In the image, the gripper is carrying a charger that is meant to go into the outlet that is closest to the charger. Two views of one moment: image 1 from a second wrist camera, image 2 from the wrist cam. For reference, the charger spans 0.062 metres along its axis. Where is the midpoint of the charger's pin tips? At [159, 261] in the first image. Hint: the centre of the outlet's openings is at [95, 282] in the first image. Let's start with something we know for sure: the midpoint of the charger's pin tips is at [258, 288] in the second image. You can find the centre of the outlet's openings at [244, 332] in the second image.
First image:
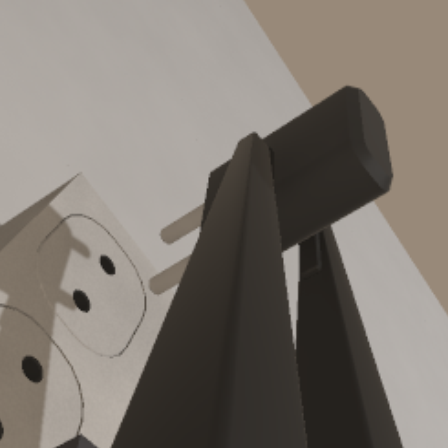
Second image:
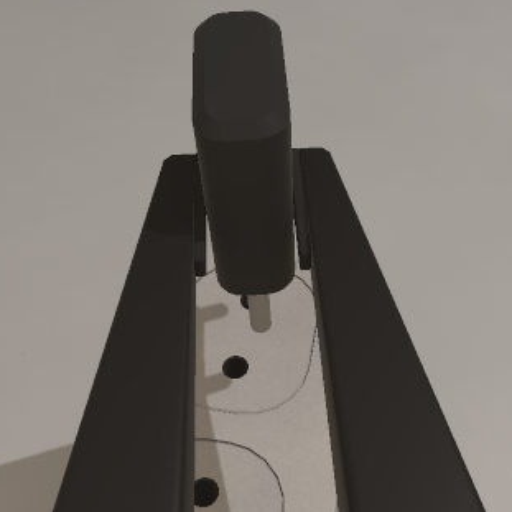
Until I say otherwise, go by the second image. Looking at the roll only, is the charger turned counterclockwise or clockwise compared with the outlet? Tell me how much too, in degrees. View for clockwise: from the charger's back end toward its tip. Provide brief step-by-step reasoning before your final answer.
Across its tip, its midline runs from [249, 289] to [268, 287]
Matched to the outlet, that would run from [249, 287] to [268, 289]
So it's rolled about 14° counterclockwise
Final answer: 14° counterclockwise

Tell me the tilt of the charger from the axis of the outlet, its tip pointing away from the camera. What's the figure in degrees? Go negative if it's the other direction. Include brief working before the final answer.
If it were straight, the charger would be seen about 38° from end-on
It's seen about 35° from end-on
Its back end leans 38 - 35 = 3° towards the camera, so its tip points away from the camera
Final answer: 3

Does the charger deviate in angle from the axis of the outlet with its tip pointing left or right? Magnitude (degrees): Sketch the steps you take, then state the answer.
Tip at [258, 288]
50 mm back along its center line: [243, 118]
If it were straight, that would be at [250, 110]
The difference has a component of 7.5 px left
At about 5.82 px/mm, that's 7.5 / 5.82 = 1.3 mm
Its back end leans asin(1.3 / 50) = 1° that way, so its tip points right
Final answer: 1° right

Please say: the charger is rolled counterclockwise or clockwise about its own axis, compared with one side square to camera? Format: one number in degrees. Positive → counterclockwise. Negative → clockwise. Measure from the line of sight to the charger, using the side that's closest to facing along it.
-1

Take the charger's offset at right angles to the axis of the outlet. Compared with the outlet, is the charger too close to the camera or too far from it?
Too close

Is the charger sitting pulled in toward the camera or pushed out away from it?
Pulled in toward the camera, 0.8 mm.

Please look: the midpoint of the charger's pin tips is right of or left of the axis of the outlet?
right

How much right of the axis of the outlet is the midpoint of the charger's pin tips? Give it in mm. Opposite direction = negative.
3.9
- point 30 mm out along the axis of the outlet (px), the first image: [190, 224]
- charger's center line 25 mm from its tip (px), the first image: [240, 212]
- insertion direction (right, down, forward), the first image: [-0.81, 0.50, 0.31]
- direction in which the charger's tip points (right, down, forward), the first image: [-0.80, 0.49, 0.35]
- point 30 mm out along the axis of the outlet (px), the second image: [237, 249]
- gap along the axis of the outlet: 17.5 mm
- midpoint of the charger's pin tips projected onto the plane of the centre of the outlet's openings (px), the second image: [261, 334]
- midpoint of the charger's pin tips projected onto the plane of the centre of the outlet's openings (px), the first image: [105, 294]

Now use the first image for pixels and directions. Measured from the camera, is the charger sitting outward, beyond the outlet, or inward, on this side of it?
Outward

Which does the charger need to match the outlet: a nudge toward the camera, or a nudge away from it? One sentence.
It needs a nudge toward the camera.
